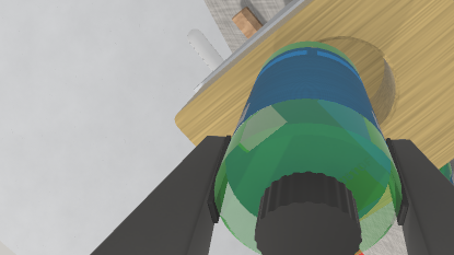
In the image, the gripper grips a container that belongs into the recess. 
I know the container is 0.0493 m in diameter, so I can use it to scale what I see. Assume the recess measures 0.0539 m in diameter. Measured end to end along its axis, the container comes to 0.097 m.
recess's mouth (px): (340, 94)
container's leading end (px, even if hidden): (308, 91)
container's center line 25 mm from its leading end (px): (308, 113)
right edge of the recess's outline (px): (396, 94)
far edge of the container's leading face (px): (308, 134)
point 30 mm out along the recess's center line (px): (343, 121)
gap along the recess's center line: 4.9 mm
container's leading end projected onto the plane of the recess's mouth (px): (309, 87)

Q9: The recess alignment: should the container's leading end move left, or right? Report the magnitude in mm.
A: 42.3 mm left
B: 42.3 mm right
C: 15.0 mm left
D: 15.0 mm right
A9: D

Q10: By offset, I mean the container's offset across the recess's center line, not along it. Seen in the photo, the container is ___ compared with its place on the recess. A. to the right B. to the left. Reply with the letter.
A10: B

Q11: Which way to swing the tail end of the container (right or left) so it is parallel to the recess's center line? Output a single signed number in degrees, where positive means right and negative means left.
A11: -3

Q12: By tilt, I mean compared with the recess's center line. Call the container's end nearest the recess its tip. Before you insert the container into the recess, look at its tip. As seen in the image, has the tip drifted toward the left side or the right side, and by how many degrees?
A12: The left side, 3 degrees

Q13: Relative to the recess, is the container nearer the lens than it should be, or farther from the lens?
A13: Nearer

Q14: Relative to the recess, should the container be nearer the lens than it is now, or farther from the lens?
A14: Farther
